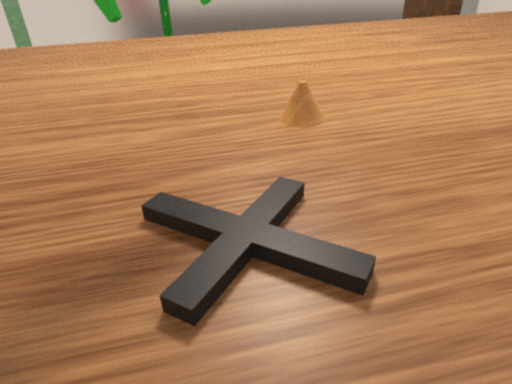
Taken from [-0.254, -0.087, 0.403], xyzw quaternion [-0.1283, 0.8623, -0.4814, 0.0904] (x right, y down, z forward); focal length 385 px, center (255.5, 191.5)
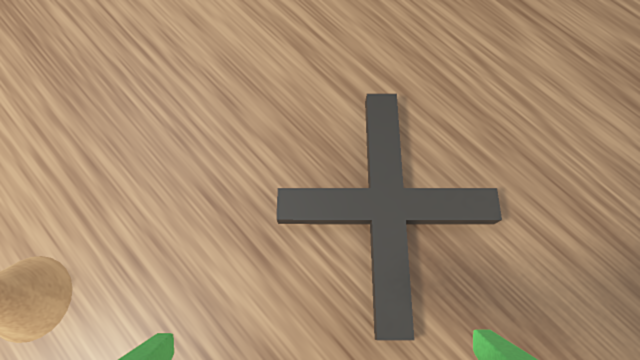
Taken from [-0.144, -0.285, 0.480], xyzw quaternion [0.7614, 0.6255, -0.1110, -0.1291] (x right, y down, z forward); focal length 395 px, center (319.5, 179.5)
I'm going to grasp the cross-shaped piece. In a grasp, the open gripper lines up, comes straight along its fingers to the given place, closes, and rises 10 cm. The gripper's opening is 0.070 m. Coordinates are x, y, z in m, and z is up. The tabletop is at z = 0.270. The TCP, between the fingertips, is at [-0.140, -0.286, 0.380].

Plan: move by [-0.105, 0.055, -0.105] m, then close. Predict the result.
It's held firmly, and lifts cleanly.

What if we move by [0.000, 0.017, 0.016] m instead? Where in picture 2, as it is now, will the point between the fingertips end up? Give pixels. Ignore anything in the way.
[407, 328]

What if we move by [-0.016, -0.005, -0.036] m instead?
[298, 289]

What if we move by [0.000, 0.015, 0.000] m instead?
[383, 329]

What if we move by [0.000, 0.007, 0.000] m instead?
[353, 335]

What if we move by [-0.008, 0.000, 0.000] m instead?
[316, 305]

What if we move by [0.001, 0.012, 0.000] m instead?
[376, 337]

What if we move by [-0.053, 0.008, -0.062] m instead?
[316, 198]
